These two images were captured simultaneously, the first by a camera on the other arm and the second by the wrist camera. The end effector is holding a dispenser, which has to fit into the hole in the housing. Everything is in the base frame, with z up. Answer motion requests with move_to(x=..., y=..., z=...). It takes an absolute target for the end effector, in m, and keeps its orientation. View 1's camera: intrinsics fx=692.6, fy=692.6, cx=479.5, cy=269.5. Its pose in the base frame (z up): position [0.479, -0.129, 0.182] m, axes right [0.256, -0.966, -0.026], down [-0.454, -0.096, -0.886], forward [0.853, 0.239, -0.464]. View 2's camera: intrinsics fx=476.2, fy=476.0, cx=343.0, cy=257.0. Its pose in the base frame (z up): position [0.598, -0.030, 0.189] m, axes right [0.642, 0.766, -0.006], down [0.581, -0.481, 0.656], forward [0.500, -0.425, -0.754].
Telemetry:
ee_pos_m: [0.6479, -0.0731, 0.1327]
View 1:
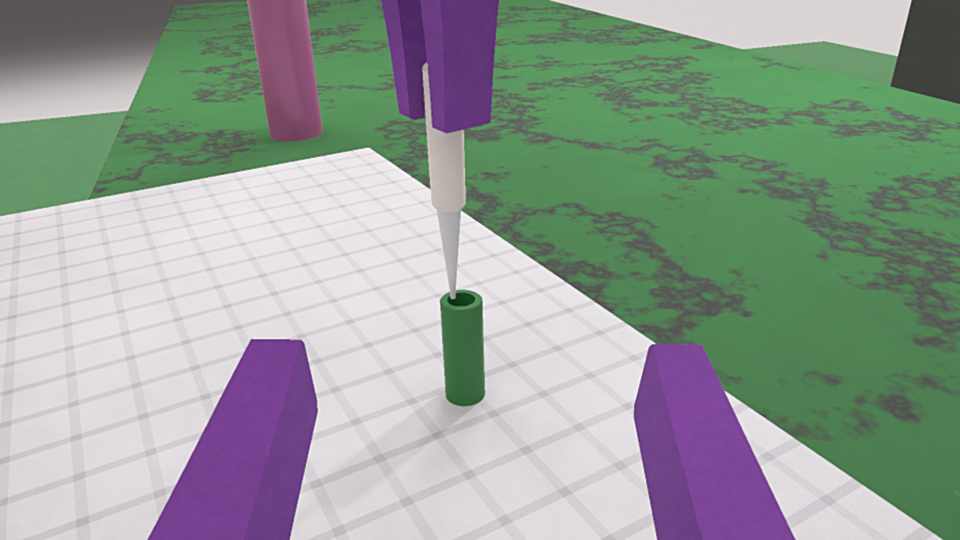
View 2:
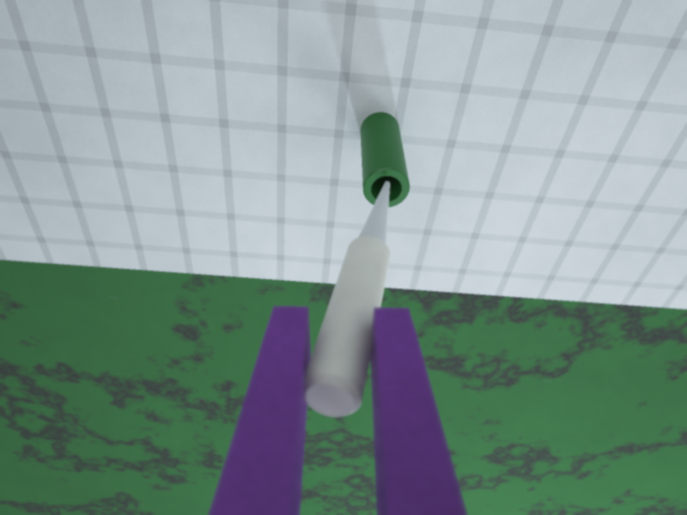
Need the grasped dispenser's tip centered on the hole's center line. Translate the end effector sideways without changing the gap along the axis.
move_to(x=0.6503, y=-0.0750, z=0.1327)
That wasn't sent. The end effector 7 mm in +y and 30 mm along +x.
move_to(x=0.6779, y=-0.0661, z=0.1327)
